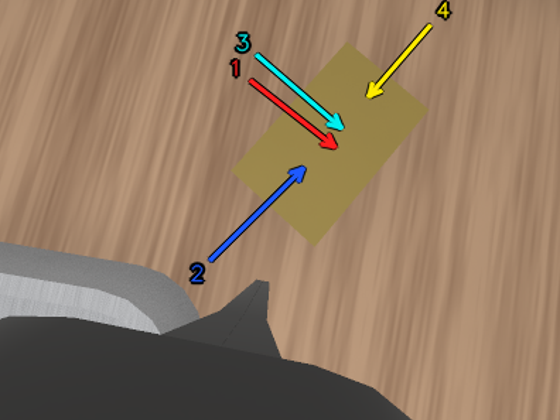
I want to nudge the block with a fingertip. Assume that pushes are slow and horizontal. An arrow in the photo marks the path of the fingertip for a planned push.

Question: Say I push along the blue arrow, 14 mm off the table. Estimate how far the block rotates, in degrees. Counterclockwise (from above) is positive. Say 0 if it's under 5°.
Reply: 0
